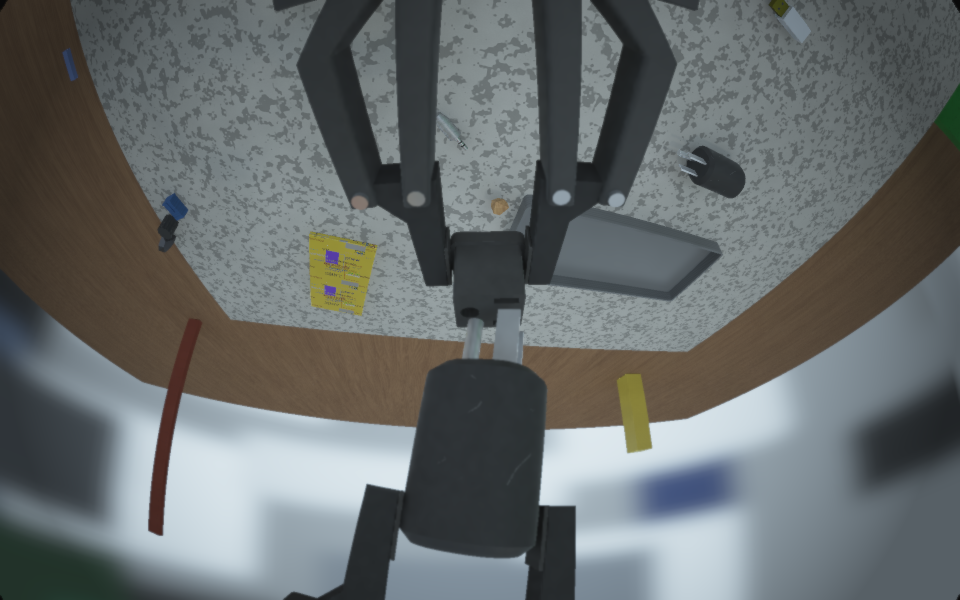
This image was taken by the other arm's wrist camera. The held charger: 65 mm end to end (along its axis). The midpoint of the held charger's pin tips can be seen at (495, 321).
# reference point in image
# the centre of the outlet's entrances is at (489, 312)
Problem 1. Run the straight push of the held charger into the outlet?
Not yet. Swing the held charger's tail end 8° to the right, pivoting on its tip. Twist it 10° clockwise, as seen from its tail end. Move the held charger 1.7 mm to the left. Then slide it straight in.
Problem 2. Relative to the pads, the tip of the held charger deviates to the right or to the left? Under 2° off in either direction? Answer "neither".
neither
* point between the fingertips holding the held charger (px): (472, 500)
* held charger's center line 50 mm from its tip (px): (473, 491)
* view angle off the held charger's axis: 59°
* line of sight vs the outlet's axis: 58°
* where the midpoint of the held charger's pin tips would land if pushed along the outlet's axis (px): (494, 312)
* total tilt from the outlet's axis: 8°
